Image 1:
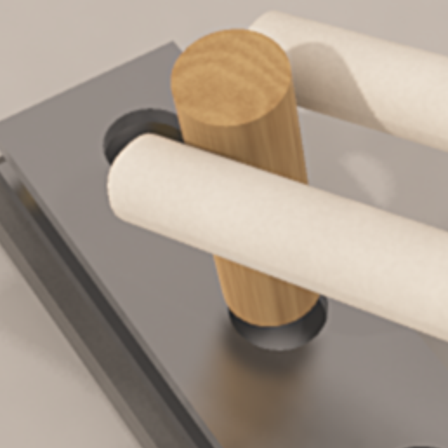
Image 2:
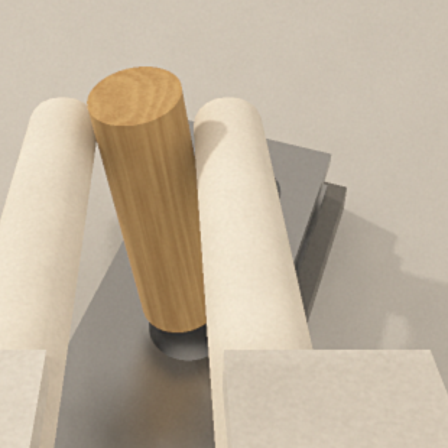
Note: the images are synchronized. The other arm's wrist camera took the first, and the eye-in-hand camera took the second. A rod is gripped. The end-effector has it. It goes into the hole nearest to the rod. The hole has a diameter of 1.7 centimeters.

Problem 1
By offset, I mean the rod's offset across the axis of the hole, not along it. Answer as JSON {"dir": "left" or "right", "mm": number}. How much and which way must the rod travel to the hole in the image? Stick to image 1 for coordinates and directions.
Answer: {"dir": "right", "mm": 1.3}

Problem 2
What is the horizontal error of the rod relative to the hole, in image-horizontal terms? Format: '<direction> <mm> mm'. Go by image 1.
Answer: left 1.3 mm

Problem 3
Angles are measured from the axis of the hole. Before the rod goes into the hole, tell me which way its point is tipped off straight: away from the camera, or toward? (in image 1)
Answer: Away

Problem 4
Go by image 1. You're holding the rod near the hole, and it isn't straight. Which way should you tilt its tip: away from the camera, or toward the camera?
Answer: toward

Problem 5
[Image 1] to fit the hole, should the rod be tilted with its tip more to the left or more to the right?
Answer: left

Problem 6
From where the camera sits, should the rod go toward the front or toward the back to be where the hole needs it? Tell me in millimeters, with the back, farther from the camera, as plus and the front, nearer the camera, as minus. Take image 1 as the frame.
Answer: +0.7 mm
